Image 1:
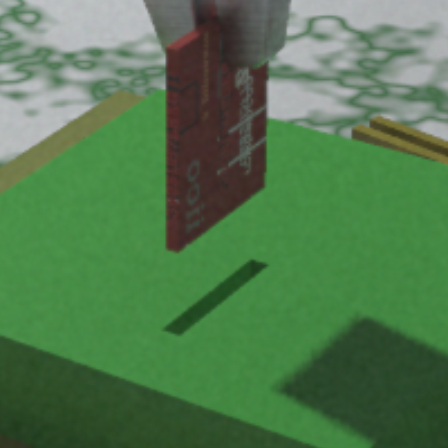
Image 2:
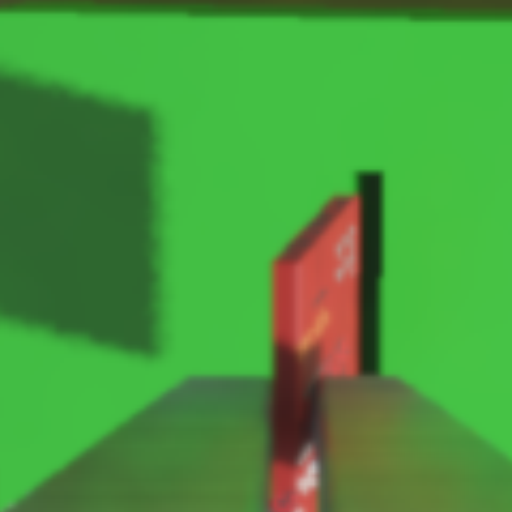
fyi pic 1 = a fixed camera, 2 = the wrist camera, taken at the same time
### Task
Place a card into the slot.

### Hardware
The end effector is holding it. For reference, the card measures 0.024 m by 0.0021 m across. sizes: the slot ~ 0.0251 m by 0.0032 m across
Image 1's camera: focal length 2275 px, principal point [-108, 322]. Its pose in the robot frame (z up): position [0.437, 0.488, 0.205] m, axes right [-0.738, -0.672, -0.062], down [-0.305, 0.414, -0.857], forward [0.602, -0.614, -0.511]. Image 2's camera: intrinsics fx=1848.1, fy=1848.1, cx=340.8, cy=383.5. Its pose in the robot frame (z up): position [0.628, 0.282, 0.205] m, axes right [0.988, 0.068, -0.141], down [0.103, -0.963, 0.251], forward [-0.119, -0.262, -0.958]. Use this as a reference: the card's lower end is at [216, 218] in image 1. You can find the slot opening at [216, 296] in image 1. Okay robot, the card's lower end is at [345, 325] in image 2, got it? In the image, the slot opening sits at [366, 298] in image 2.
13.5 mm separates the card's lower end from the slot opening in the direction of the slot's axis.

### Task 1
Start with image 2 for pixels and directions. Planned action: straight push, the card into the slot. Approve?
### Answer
Yes. It's lined up and straight, so slide it straight in.
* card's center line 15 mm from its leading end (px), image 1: [218, 126]
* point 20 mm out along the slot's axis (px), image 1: [218, 178]
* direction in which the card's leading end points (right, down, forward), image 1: [0.06, 0.86, 0.51]
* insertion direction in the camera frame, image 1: [0.06, 0.86, 0.51]
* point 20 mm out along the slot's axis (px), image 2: [336, 346]
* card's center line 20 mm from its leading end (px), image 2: [310, 380]
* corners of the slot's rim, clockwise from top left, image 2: [350, 169], [384, 170], [380, 423], [348, 422]
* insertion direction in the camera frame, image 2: [0.14, -0.25, 0.96]
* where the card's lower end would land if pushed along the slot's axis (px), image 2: [364, 294]
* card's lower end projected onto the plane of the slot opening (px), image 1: [215, 297]
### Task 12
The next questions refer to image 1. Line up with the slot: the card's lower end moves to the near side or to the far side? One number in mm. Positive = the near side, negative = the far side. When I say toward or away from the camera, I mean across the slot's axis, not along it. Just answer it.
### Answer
0
